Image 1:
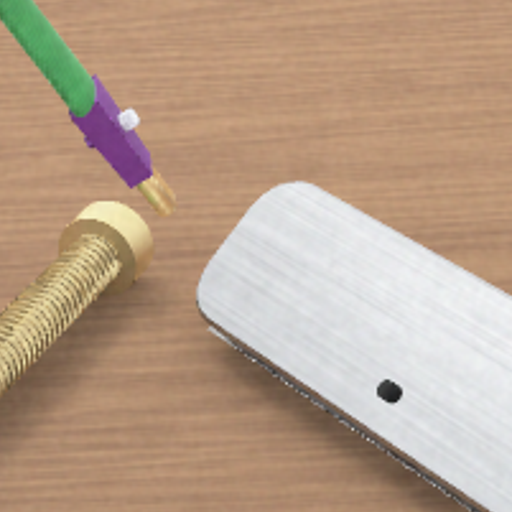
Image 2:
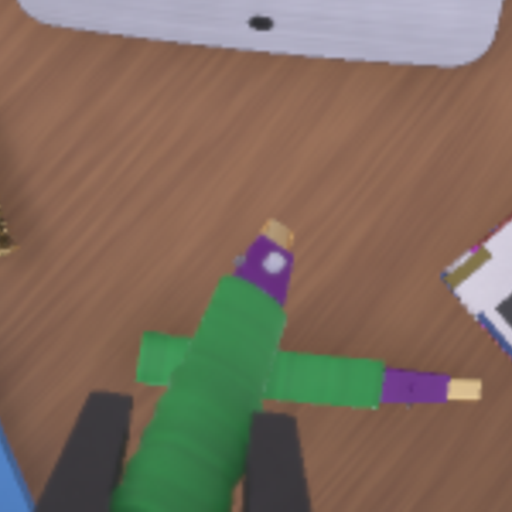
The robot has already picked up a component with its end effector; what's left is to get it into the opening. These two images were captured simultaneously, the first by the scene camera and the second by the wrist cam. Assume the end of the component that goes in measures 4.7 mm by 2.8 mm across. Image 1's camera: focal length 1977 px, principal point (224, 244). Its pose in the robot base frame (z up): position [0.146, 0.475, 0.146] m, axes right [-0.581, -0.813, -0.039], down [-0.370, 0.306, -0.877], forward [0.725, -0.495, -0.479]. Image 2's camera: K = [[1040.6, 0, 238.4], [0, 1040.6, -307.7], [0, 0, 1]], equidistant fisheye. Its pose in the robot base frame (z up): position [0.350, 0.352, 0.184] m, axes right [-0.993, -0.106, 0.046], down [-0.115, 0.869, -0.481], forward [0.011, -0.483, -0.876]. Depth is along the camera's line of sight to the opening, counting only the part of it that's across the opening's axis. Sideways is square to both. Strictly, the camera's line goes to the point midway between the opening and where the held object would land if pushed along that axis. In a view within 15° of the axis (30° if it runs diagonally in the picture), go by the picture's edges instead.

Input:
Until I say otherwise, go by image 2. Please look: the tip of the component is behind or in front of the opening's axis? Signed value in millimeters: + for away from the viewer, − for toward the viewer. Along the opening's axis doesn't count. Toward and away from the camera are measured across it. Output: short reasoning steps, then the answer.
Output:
Image 2: tip at (278, 231), opening at (261, 23)
Image 1: tip at (167, 206), opening at (389, 391)
Let g be the gap along the axis, d the offset away from image 2's camera, and s the offset to the right in image 2
s ≈ 3.1 mm
In image 2 it looks 30.9 mm out along the axis: 0.48 g + 0.88 d - 0.01 s = 30.9
In image 1 it looks 37.0 mm out along the axis: 0.65 g - 0.17 d - 0.74 s = 37.0
Solving: g = 61.0 mm, d = 1.9 mm
Answer: 1.9
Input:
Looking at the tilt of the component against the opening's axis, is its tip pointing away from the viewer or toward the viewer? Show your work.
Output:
If it were straight, the component would be seen about 40° from end-on
It's seen about 29° from end-on
Its rear end leans 40 - 29 = 11° toward the viewer, so its tip points away from the viewer
Answer: away
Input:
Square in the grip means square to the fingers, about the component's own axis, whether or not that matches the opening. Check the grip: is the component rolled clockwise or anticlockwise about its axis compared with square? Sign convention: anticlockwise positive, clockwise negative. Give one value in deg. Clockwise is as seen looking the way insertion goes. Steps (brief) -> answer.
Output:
Across its tip, its midline runs from (265, 222) to (291, 240)
Square in the fingers, that would run from (262, 228) to (294, 234)
So it's rolled about 29° clockwise
Answer: -29
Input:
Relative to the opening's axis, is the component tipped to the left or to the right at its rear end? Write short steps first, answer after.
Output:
Tip at (278, 231)
50 mm back along its center line: (198, 440)
If it were straight, that would be at (279, 508)
The difference has a component of 80.5 px to the left
At about 9.7 px/mm, that's 80.5 / 9.7 = 8.3 mm
Its rear end leans asin(8.3 / 50) = 10° that way, so its tip points to the right
Answer: left
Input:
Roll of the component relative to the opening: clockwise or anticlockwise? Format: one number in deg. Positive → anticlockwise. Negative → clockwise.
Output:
-28
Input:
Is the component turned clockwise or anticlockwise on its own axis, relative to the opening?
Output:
clockwise
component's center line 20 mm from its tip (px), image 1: (81, 93)
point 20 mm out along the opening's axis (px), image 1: (322, 331)
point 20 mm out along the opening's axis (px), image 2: (259, 75)
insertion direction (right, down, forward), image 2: [0.03, -0.18, 0.98]
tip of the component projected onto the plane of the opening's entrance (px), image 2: (277, 32)
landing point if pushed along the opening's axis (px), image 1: (397, 409)
